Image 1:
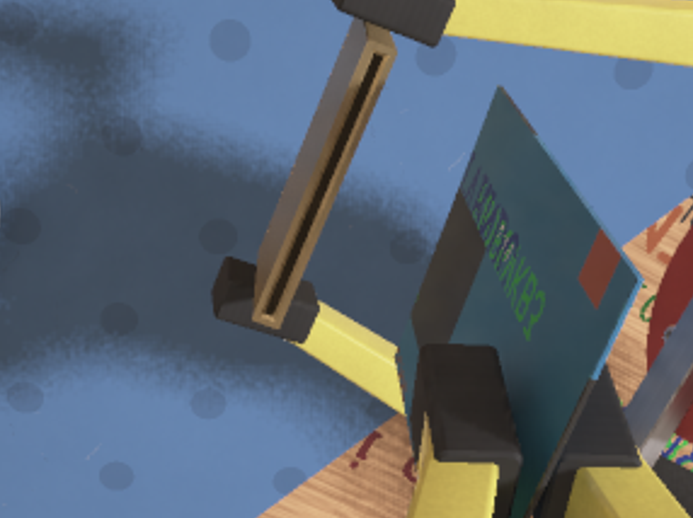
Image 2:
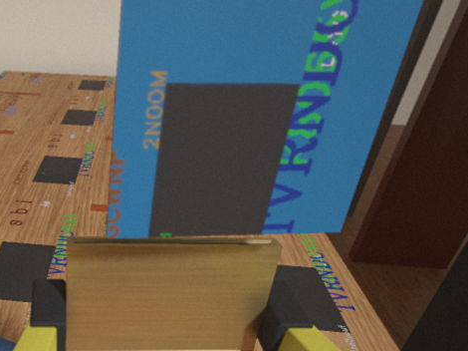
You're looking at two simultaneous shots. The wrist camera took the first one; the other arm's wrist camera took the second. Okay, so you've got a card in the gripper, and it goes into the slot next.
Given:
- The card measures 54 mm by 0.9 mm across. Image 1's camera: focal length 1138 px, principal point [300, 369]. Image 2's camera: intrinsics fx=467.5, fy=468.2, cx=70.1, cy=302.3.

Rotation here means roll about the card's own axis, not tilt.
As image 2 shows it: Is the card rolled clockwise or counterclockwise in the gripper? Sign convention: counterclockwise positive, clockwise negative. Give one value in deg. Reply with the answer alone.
-14.4
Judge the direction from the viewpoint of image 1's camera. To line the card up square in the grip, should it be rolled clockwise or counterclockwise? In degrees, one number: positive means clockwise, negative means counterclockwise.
-14.4
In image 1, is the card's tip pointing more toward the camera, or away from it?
away
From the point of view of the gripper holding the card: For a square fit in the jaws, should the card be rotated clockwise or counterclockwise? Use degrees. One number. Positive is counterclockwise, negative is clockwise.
14.4
